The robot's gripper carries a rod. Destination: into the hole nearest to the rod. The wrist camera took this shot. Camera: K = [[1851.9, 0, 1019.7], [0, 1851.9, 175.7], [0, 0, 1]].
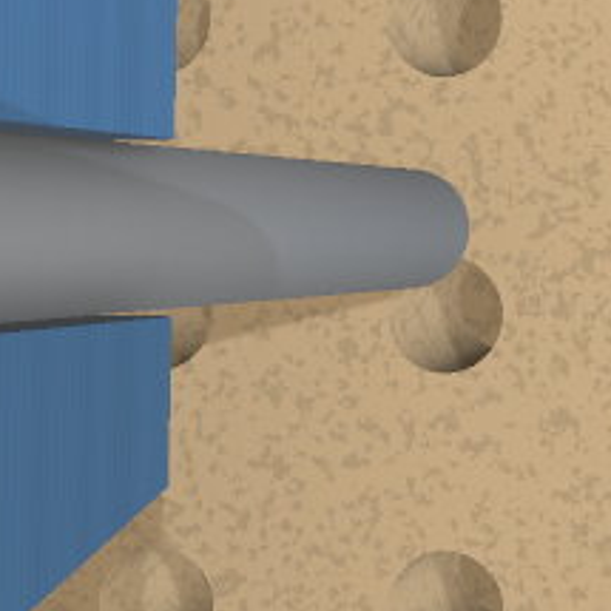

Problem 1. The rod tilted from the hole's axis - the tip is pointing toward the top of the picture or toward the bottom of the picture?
Down
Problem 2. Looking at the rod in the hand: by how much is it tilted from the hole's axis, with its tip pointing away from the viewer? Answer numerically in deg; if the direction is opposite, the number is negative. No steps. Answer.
1
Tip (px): (410, 228)
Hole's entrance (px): (444, 314)
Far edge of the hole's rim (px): (387, 324)
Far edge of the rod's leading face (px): (352, 239)
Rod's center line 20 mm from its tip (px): (255, 228)
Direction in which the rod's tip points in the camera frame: [0.04, 0.03, 1.00]
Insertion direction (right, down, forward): [0.05, -0.02, 1.00]
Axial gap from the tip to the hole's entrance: 4.1 mm
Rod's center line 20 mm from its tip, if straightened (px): (250, 247)
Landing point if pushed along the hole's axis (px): (436, 225)
